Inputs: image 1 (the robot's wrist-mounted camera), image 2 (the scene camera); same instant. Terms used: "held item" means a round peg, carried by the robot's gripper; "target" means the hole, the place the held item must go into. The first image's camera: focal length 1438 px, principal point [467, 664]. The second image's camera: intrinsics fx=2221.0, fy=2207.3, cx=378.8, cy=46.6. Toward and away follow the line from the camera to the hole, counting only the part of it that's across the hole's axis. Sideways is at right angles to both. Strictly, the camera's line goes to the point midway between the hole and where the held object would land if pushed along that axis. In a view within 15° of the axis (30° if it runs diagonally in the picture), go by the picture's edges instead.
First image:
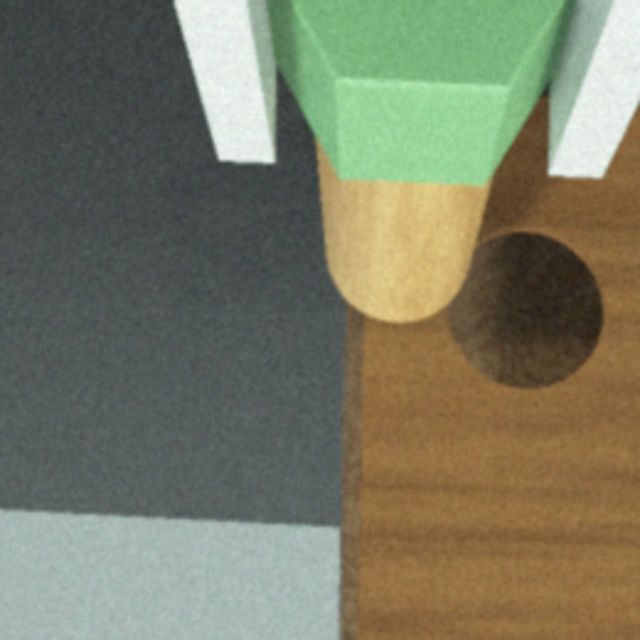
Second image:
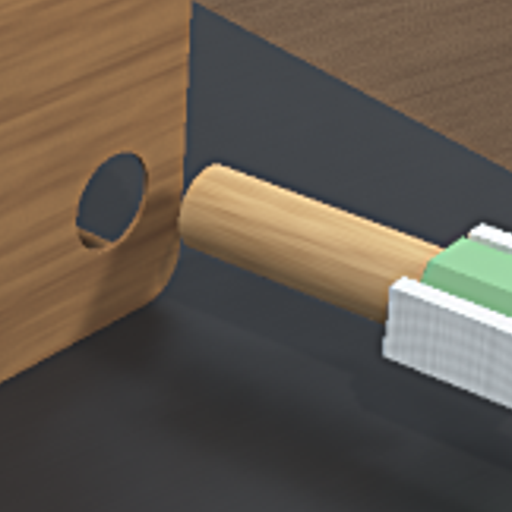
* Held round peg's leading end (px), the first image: [398, 249]
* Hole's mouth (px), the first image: [526, 308]
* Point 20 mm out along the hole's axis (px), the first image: [546, 278]
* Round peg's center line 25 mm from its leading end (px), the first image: [402, 201]
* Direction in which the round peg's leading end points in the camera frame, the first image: [-0.07, 0.00, 1.00]
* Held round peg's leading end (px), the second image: [205, 206]
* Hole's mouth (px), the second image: [113, 202]
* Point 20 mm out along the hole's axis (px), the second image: [169, 226]
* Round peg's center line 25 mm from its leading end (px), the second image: [280, 235]
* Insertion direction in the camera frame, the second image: [-0.80, -0.29, 0.52]
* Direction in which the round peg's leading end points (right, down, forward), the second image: [-0.83, -0.27, 0.48]
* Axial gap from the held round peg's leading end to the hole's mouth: 1.3 cm
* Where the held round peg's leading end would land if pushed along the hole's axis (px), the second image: [171, 191]
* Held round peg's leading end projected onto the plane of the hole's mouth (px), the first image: [393, 270]
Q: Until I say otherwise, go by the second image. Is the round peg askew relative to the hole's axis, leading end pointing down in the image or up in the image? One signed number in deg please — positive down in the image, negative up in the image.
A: 2
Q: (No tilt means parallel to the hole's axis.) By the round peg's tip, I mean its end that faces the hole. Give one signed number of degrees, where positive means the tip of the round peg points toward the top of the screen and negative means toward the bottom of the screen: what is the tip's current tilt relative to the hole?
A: -2
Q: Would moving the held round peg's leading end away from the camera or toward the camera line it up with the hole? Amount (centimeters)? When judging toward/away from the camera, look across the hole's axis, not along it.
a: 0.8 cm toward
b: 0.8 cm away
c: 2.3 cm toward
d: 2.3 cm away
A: c
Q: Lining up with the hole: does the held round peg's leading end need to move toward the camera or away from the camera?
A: Toward
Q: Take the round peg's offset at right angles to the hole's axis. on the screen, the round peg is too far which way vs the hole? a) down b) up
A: b
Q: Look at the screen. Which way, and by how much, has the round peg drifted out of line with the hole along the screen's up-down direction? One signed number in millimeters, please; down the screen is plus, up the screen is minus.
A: -9 mm
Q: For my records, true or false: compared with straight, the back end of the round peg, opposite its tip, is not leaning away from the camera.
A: False
